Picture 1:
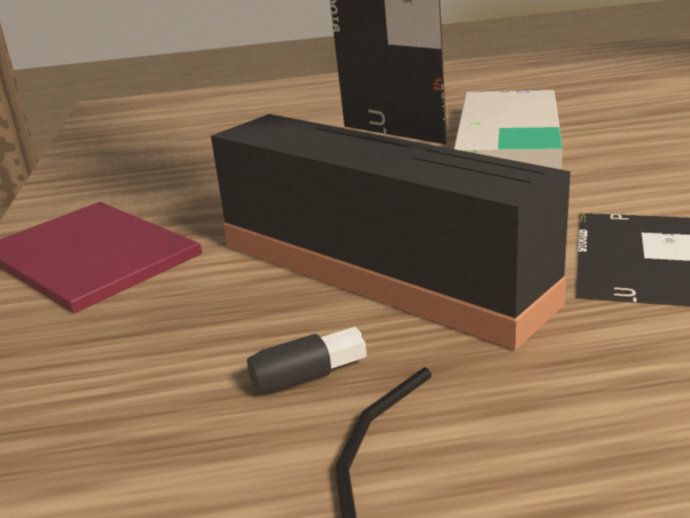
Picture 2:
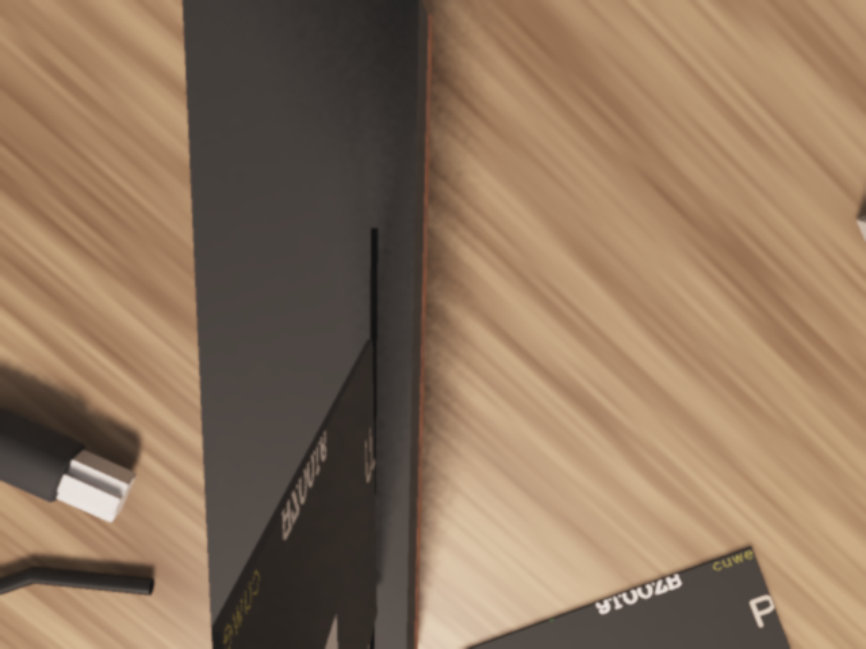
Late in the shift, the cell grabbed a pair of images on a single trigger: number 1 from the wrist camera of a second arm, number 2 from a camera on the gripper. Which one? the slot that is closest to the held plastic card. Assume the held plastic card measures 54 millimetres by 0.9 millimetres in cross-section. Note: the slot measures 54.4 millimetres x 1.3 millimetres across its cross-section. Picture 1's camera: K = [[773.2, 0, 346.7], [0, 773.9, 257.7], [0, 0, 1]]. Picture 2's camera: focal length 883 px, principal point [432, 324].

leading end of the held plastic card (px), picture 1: [393, 135]
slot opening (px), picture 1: [359, 137]
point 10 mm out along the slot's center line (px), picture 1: [358, 115]
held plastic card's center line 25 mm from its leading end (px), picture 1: [388, 78]
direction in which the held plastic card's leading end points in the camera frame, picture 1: [0.11, 0.87, 0.48]
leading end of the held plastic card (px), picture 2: [372, 482]
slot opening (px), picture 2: [373, 377]
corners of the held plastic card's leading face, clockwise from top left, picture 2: [367, 346], [372, 347], [377, 606], [372, 606]
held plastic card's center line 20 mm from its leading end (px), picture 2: [355, 535]
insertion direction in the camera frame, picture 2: [0.03, -0.26, 0.97]
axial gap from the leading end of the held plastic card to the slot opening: 4 mm
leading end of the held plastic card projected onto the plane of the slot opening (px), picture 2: [374, 473]
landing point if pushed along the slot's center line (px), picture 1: [393, 143]

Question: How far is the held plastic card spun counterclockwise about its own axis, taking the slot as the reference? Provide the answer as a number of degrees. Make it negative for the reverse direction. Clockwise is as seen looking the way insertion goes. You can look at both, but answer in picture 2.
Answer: 1

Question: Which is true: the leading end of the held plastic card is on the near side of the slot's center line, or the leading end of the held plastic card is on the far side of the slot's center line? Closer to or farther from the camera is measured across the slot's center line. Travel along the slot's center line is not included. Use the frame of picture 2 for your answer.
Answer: far side

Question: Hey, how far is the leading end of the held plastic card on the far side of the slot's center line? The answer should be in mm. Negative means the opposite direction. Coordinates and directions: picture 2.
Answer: 18

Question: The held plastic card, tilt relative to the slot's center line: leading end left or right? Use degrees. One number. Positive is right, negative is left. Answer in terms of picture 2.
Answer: 3

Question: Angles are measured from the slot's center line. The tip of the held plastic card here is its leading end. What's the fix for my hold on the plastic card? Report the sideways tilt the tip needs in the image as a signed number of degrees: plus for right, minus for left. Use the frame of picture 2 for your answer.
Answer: -3°

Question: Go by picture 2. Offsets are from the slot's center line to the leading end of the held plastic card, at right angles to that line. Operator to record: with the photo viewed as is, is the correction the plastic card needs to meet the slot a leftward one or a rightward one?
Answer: Leftward

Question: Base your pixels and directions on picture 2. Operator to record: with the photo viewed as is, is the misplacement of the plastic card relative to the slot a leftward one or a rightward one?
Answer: Rightward
